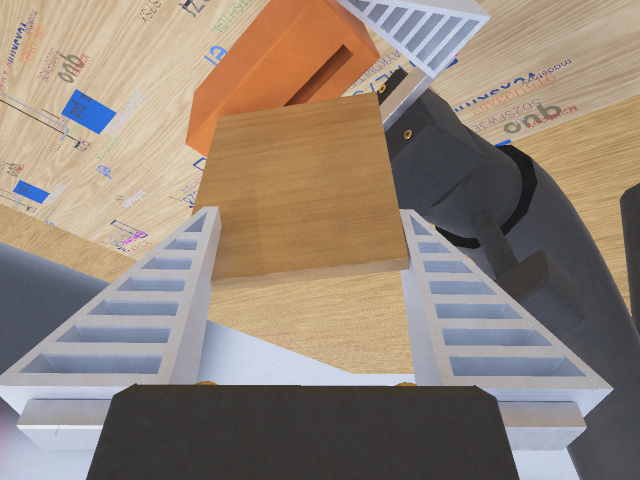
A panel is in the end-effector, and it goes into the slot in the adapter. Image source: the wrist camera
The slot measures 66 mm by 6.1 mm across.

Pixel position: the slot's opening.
(290, 108)
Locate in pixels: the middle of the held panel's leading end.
(297, 109)
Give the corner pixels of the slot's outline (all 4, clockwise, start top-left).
(343, 44), (353, 54), (246, 162), (235, 155)
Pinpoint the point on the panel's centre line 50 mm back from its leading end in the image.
(292, 188)
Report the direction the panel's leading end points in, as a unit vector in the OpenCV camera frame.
[-0.01, -0.72, 0.70]
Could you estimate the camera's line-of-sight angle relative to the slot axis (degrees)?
28°
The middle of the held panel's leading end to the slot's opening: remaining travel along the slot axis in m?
0.006 m
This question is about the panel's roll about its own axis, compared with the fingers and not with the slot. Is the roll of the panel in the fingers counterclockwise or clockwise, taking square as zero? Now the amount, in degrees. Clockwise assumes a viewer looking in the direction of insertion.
counterclockwise, 11°
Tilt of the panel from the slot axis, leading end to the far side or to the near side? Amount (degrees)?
near side, 1°
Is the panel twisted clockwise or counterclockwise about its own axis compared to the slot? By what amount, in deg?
clockwise, 35°
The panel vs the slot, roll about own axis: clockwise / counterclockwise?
clockwise
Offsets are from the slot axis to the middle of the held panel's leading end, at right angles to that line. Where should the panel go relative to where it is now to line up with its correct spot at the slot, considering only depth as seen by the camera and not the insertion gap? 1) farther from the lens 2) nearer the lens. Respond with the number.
1
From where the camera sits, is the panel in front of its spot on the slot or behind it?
in front
